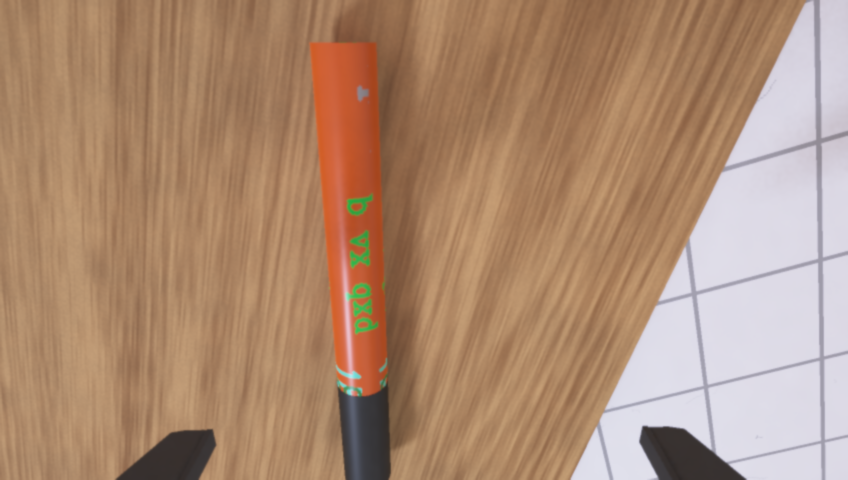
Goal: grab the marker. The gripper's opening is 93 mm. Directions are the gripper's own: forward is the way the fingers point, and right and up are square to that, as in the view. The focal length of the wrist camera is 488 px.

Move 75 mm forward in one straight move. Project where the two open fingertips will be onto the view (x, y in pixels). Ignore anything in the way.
(297, 280) and (554, 277)

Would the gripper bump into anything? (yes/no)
yes

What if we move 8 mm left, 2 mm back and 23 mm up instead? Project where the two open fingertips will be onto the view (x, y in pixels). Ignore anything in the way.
(150, 352) and (620, 348)

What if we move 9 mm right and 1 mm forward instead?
(259, 432) and (681, 429)

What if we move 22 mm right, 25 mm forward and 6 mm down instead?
(336, 383) and (681, 380)
